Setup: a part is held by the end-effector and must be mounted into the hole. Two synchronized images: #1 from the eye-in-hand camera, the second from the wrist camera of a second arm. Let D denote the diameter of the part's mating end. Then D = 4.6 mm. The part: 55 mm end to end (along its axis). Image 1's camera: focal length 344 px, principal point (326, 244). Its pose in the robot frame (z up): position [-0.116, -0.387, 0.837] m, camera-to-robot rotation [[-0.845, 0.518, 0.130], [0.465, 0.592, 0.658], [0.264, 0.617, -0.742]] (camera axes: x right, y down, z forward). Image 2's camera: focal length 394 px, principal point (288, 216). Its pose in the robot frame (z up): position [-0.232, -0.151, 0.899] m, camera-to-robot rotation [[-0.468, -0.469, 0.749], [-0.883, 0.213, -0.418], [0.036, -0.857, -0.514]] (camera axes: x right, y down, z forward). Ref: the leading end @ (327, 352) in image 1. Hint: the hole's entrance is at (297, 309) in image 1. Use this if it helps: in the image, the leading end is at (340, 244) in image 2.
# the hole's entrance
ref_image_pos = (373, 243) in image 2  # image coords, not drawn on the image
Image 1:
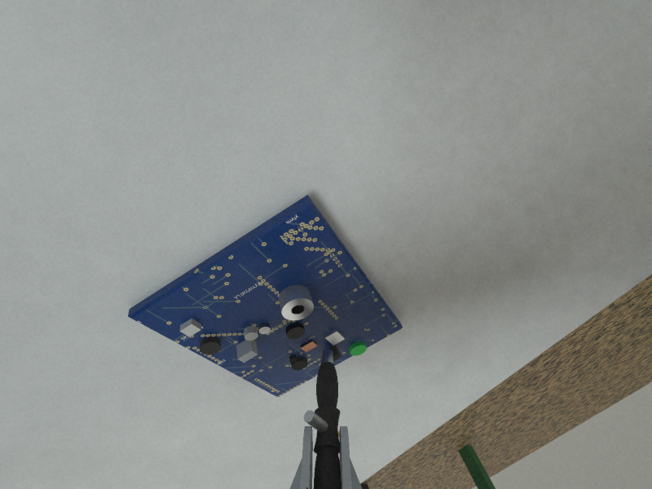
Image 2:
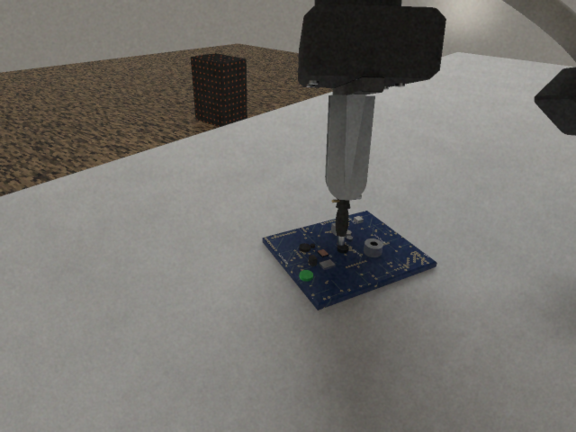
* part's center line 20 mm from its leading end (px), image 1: (327, 404)
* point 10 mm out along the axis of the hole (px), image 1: (304, 332)
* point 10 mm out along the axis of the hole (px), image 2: (376, 230)
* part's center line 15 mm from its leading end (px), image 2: (342, 220)
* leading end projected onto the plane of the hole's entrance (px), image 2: (339, 251)
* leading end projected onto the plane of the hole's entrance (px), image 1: (323, 341)
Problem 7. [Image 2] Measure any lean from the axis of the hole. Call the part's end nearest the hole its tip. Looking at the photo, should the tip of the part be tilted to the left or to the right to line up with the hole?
To the left.
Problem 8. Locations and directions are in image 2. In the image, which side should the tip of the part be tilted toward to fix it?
Left
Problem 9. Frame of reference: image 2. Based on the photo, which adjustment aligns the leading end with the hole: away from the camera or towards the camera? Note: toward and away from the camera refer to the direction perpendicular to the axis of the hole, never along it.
away
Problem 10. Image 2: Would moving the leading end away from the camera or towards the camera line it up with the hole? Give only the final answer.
away
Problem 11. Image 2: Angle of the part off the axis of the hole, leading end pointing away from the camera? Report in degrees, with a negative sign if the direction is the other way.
-14.8
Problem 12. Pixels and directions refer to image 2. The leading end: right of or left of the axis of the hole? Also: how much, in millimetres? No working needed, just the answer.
19.8 mm left
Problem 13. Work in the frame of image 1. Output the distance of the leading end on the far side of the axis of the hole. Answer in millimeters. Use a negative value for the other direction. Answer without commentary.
23.5
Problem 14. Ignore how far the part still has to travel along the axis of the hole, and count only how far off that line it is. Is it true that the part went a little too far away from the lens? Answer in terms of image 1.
Yes
